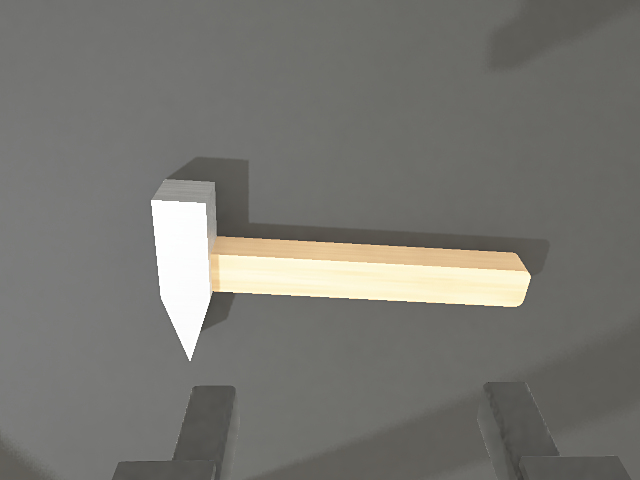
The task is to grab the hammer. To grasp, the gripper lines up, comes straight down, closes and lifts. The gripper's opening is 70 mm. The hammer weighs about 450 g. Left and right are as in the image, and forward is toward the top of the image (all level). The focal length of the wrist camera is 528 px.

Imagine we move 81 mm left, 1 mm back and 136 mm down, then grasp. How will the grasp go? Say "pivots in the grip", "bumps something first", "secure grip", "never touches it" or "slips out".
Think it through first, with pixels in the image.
Open fingertips: (115, 205) and (251, 203)
Their height above the table: 7 mm
Way in: clear.
The fingers overlap it by 19 mm from their tips.
Width at the pads: 25 mm
Once gripped, the pads press on it head-on.
Weight: about 450 g
Center of mass: (207, 261), 32 mm horizontally from the middle of where it's gripped
The pads can hold that.
Answer: secure grip
